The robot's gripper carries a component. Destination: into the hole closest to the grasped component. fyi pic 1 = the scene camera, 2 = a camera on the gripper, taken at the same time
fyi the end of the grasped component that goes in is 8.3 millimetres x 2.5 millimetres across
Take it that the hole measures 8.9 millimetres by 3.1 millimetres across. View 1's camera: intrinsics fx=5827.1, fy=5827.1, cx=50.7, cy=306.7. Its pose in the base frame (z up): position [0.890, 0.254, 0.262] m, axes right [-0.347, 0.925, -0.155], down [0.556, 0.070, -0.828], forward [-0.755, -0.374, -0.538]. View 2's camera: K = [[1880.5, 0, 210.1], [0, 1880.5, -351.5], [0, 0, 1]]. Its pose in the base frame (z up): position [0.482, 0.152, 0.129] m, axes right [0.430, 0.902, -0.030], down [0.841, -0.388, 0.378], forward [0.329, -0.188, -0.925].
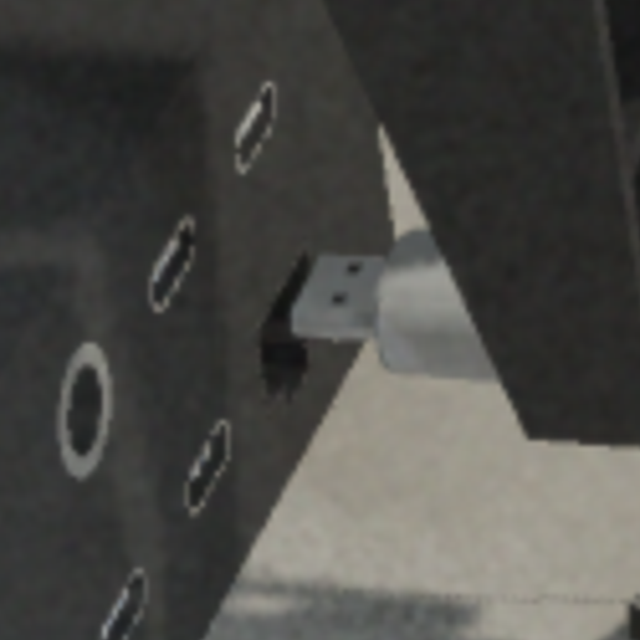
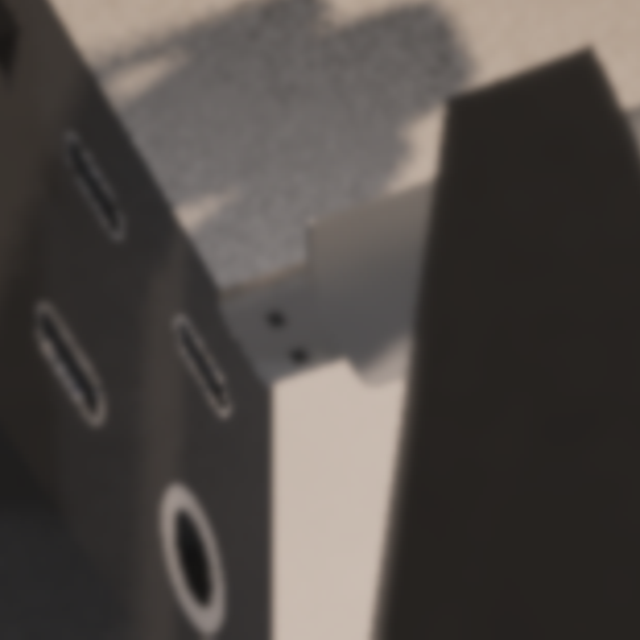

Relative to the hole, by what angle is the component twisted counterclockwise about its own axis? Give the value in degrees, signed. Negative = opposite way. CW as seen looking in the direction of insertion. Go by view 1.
4
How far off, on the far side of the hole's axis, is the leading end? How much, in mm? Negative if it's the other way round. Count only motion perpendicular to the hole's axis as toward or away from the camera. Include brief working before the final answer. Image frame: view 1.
View 1: leading end at (306, 294), hole at (172, 264)
View 2: leading end at (241, 339), hole at (69, 364)
Let g be the gap along the axis, d the offset away from view 1's camera, and s the offset downward in view 1
s ≈ 1.5 mm
In view 1 it looks 9.9 mm out along the axis: 0.93 g + 0.36 d = 9.9
In view 2 it looks 2.2 mm across the axis (down is positive): -1.0 d - 0.06 s = 2.2
Solving: g = 11.5 mm, d = -2.3 mm
So: -2.3
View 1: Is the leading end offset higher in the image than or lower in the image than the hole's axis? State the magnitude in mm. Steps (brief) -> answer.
Leading end at (306, 294), hole at (172, 264)
Gap along the axis ≈ 11.4 mm
Pushed straight in, it lands at (160, 284)
Its miss has a component of 20.7 px down in the image
Scale that way ≈ 13.54 px/mm
Offset = 20.7 / 13.54 = 1.5 mm
So: Lower, 1.5 mm
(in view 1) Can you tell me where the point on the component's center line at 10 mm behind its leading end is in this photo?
(436, 303)
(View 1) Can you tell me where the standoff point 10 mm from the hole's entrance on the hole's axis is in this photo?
(299, 273)
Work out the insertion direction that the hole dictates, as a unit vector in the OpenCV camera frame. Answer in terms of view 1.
[-0.92, -0.07, 0.37]
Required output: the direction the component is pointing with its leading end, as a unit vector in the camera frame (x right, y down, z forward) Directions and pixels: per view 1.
[-0.92, -0.06, 0.38]
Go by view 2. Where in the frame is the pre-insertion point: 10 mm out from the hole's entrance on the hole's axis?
(204, 315)
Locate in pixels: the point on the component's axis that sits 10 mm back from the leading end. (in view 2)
(380, 291)
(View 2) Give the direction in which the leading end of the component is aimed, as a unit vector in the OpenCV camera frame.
[-0.90, 0.39, 0.20]
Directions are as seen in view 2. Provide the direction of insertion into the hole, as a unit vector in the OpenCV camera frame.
[-0.90, 0.39, 0.19]
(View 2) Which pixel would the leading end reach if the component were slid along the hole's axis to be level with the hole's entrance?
(87, 393)
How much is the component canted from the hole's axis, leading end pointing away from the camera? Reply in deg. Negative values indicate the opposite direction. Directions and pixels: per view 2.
0
